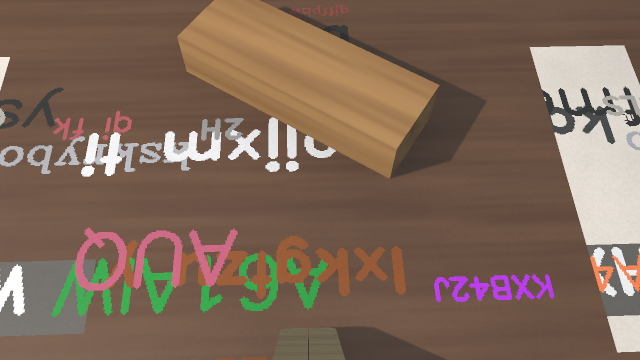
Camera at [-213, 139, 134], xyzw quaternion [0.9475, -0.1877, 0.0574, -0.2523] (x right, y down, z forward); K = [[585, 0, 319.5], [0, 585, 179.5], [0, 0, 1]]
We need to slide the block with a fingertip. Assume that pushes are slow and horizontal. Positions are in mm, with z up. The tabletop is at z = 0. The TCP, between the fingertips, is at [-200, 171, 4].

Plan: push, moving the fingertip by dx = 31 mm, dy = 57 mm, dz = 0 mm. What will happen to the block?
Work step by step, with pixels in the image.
The push goes from [308, 339] to [336, 105].
In the image, it goes mostly up.
The center of mass is at [305, 77]. Projected to the push's height, it's at [305, 84].
The push's line passes right of the center of mass.
Pushing up, right of the center of mass, turns it counterclockwise.
Answer: It slides, and turns counterclockwise by about 20° (seen from above).

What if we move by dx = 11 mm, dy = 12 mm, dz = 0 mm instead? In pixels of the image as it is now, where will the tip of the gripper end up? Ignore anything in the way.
[331, 272]

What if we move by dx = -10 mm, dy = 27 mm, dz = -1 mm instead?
[226, 253]
